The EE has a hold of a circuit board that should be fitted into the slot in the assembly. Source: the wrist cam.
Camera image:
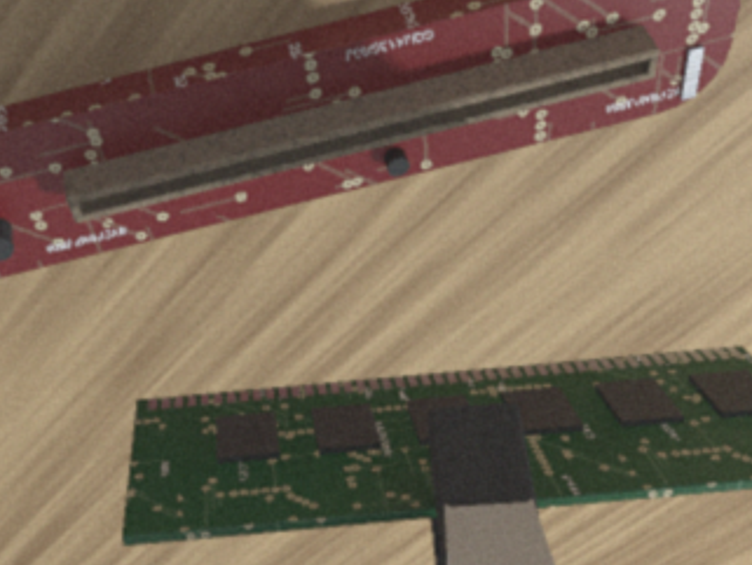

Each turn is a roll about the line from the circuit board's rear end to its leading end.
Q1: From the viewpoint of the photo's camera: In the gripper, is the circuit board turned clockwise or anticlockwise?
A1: Clockwise
